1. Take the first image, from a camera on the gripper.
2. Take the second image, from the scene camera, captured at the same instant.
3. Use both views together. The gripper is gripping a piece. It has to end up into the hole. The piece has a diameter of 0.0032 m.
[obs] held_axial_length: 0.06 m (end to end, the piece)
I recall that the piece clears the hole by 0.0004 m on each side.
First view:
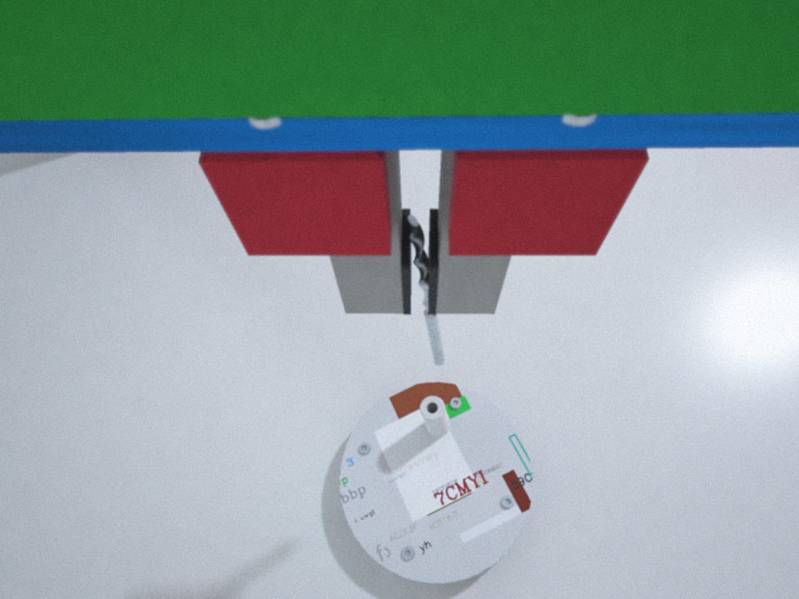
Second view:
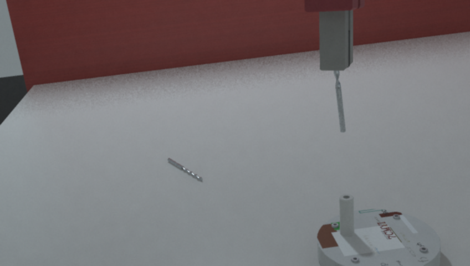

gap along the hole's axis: 39.7 mm
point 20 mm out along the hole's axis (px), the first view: [426, 390]
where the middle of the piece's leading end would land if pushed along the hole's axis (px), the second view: [344, 192]
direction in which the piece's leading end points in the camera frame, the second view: [0.17, 0.94, 0.31]
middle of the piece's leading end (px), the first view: [439, 361]
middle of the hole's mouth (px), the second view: [346, 197]
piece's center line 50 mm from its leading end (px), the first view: [419, 254]
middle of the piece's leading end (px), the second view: [343, 131]
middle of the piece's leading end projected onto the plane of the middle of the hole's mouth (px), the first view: [448, 401]
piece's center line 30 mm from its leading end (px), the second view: [337, 82]

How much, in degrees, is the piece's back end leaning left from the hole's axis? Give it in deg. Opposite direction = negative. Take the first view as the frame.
-1

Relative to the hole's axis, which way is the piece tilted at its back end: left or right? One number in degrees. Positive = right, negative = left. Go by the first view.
1

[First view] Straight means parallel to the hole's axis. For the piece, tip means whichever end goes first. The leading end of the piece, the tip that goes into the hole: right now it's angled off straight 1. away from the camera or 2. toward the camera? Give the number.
2
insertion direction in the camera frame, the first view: [0.15, 0.46, 0.88]
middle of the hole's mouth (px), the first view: [432, 407]
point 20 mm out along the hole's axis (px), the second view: [345, 166]

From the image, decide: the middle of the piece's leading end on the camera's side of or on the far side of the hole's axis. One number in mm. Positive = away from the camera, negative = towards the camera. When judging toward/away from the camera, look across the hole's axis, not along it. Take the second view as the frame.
6.0

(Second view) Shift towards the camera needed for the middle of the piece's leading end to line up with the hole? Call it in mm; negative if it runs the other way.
6.0
